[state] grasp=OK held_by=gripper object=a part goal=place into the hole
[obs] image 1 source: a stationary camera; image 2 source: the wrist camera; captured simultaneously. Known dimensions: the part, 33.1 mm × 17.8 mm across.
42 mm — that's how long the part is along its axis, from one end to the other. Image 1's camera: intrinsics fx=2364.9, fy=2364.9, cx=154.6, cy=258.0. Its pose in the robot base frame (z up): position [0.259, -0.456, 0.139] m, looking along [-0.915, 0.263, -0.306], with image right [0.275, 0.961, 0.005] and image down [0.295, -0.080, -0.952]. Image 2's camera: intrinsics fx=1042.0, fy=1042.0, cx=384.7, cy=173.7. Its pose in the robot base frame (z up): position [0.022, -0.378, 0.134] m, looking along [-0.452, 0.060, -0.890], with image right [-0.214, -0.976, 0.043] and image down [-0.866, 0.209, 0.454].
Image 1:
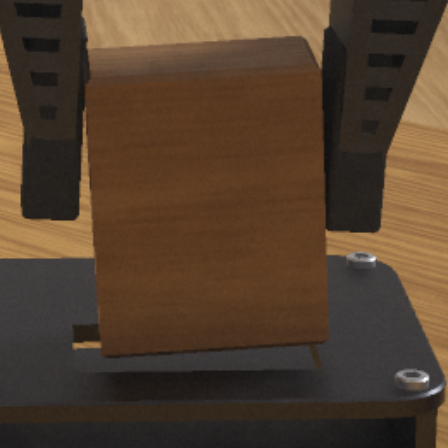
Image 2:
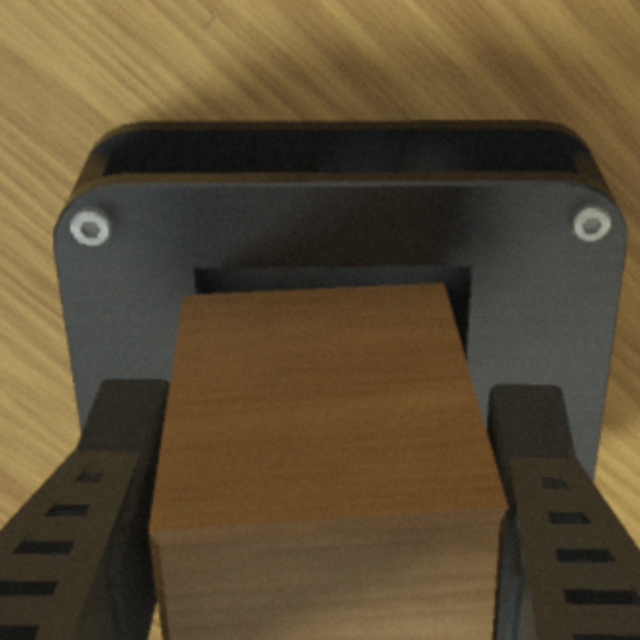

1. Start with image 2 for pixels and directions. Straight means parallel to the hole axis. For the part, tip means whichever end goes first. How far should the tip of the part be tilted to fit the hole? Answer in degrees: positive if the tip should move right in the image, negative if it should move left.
+3°

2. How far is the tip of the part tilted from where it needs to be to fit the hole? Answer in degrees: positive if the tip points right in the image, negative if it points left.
-3°

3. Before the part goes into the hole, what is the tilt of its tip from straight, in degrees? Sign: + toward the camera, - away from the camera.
-2°

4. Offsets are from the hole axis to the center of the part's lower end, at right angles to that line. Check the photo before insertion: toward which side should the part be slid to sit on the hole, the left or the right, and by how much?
The right, 2 mm
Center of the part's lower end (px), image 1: [210, 331]
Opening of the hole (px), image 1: [194, 346]
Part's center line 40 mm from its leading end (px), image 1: [199, 71]
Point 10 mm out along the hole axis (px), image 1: [195, 282]
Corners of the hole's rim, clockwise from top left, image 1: [72, 324], [307, 321], [322, 369], [74, 372]
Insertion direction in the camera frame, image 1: [0.00, 0.95, 0.31]
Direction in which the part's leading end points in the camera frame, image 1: [0.05, 0.94, 0.34]
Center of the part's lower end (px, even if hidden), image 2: [315, 343]
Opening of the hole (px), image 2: [334, 333]
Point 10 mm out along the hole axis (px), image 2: [334, 380]
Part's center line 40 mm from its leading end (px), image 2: [332, 579]
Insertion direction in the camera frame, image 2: [-0.04, -0.45, 0.89]
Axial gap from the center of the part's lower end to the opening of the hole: 2 mm
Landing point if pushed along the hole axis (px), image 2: [316, 333]
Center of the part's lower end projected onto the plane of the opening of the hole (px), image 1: [210, 346]

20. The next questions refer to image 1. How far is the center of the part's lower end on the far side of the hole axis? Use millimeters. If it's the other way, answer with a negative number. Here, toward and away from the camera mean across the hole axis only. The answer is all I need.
0

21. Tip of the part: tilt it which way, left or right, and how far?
3° to the left

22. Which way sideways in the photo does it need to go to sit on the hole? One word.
left

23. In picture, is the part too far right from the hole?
Yes

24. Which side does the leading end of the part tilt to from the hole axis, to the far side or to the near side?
Far side

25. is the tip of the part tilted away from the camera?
yes
